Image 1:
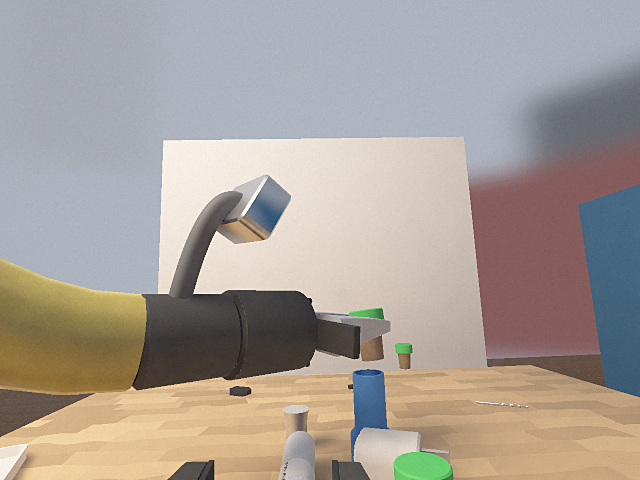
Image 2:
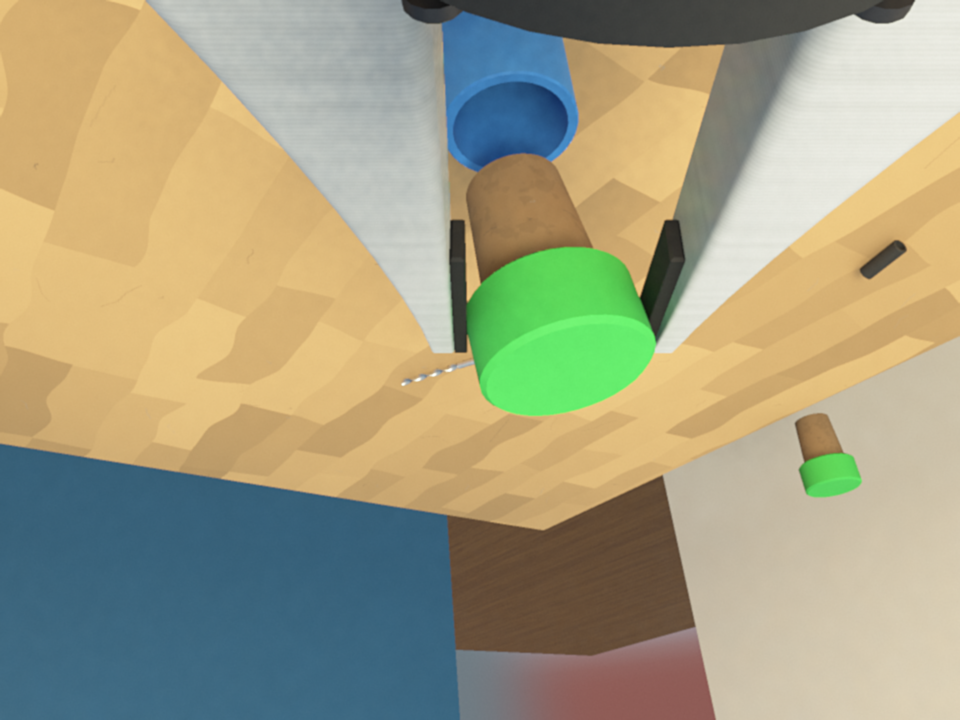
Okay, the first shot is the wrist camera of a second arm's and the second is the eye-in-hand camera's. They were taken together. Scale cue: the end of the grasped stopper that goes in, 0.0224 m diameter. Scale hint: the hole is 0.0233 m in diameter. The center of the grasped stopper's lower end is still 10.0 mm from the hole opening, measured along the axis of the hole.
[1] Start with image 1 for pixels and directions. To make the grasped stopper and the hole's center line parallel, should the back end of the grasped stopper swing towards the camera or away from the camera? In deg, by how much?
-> towards, 3 deg
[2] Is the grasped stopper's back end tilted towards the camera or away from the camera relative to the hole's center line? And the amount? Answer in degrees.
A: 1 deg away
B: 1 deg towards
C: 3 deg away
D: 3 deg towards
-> C
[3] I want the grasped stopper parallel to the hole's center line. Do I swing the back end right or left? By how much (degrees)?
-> right, 6 deg
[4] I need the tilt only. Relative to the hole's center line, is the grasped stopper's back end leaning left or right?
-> left
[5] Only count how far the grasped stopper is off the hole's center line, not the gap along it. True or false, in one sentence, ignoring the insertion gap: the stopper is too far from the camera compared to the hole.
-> True, it is too far from the camera.
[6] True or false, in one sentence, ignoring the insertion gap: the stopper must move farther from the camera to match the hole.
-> False, it must not move farther from the camera.
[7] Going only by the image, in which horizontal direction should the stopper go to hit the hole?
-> Leftward
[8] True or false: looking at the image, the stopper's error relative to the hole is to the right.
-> True
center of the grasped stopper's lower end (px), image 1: (373, 359)
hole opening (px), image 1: (368, 372)
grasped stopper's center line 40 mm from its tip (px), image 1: (366, 314)
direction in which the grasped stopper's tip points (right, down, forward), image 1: [0.13, 0.97, -0.22]
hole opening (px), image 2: (510, 128)
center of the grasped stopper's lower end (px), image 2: (513, 190)
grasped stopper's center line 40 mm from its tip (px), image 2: (563, 354)
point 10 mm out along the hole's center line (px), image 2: (516, 165)
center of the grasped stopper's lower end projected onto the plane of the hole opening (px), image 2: (508, 154)
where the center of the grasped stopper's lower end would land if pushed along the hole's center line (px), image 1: (373, 371)
